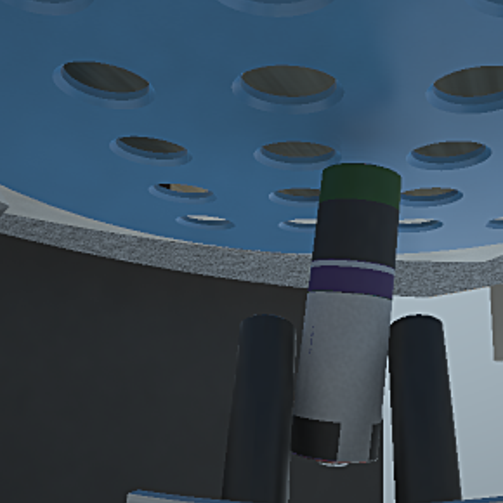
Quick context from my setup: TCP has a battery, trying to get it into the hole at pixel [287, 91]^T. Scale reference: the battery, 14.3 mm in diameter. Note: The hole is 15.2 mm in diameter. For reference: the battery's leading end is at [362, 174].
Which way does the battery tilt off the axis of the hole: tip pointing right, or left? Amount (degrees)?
Right, 6 degrees

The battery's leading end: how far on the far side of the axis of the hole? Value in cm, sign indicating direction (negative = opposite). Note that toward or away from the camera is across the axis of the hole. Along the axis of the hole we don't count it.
1.91

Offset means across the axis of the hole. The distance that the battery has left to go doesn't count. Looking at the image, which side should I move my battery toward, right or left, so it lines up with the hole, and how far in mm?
Left, 12.5 mm

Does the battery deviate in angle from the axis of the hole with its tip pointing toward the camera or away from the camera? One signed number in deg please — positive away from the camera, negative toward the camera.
0

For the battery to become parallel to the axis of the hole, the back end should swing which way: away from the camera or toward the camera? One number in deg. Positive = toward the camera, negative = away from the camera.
0

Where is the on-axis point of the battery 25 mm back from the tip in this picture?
[348, 312]

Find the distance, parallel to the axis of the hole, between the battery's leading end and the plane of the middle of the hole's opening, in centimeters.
0.72 cm

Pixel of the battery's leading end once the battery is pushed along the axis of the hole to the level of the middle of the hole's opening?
[361, 137]

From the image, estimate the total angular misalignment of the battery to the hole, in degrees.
6 degrees

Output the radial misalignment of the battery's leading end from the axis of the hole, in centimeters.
2.29 cm
